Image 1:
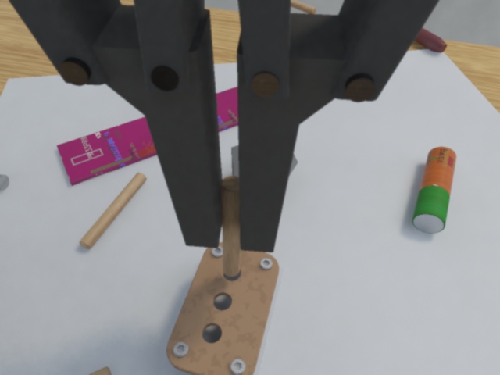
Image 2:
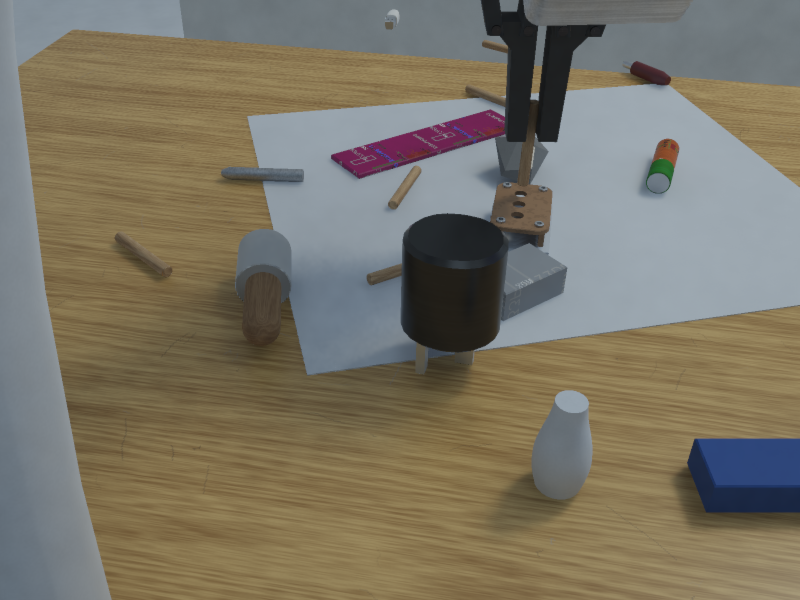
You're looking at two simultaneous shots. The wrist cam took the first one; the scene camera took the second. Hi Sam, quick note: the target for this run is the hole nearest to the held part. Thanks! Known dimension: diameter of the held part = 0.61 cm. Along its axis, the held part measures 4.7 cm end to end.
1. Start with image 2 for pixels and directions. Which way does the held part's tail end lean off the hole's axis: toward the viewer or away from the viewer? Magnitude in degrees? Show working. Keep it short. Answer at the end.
Leading end at (522, 184)
30 mm back along its center line: (529, 132)
If it were straight, that would be at (528, 132)
The difference has a component of 0.8 px away from the viewer
At about 0.81 px/mm, that's 0.8 / 0.81 = 1.0 mm
Its tail end leans asin(1.0 / 30) = 2° that way, so its leading end points toward the viewer
=> Away, 2°

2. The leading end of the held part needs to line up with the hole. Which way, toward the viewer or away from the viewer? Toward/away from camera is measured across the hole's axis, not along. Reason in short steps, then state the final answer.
Image 2: leading end at (522, 184), hole at (520, 193)
Image 1: leading end at (231, 269), hole at (232, 272)
Let g be the gap along the axis, d the offset away from image 2's camera, and s the offset to the right in image 2
s ≈ 0.5 mm
In image 2 it looks 5.2 mm out along the axis: 0.88 g + 0.48 d = 5.2
In image 1 it looks 1.1 mm out along the axis: 0.46 g + 0.84 d - 0.28 s = 1.1
Solving: g = 7.3 mm, d = -2.5 mm
=> Away

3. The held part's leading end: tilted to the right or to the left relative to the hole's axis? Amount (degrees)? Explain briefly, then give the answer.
Leading end at (522, 184)
30 mm back along its center line: (529, 132)
If it were straight, that would be at (528, 132)
The difference has a component of 1.1 px to the right
At about 1.94 px/mm, that's 1.1 / 1.94 = 0.6 mm
Its tail end leans asin(0.6 / 30) = 1° that way, so its leading end points to the left
=> Left, 1°
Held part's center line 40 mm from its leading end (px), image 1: (232, 198)
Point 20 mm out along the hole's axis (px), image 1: (231, 245)
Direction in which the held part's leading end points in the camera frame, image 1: [-0.04, 0.65, 0.75]
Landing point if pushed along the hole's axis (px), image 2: (521, 195)
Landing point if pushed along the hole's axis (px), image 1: (231, 278)
